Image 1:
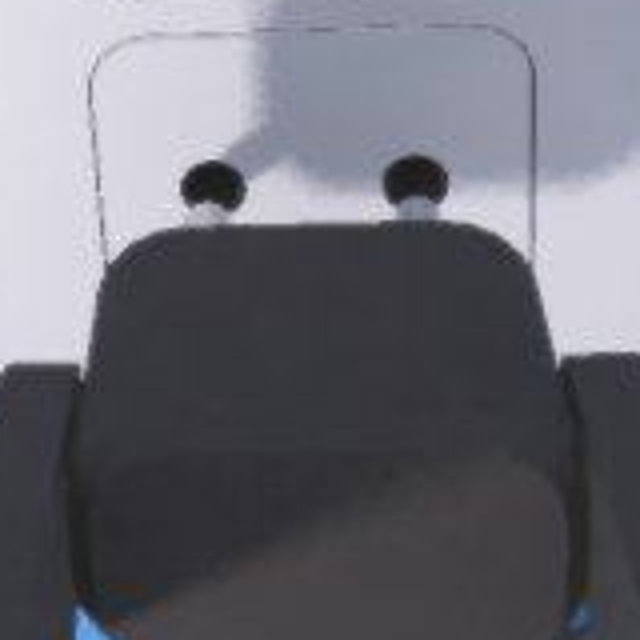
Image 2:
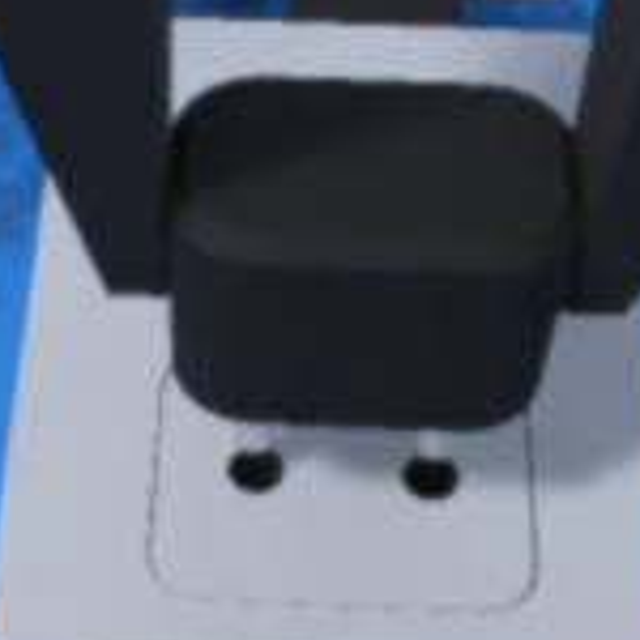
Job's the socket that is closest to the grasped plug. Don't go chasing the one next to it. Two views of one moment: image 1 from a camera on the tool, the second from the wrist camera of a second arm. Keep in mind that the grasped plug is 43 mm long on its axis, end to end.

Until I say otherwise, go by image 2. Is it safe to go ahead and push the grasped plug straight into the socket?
Yes. It's lined up and straight, so guide it straight in.

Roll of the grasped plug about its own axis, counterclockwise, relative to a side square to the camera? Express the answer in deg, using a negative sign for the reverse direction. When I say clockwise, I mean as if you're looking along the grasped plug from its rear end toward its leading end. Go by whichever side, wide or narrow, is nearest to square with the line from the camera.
5
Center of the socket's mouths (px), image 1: [313, 186]
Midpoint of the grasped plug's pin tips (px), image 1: [311, 217]
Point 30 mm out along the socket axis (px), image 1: [323, 388]
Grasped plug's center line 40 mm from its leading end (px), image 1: [325, 528]
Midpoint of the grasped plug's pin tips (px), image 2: [343, 441]
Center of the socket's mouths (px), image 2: [343, 473]
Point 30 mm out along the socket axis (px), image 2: [363, 299]
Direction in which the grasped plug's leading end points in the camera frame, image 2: [0.00, 0.57, 0.82]
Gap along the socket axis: 5.8 mm
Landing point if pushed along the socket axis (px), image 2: [340, 471]
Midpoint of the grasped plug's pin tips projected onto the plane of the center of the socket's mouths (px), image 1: [310, 184]
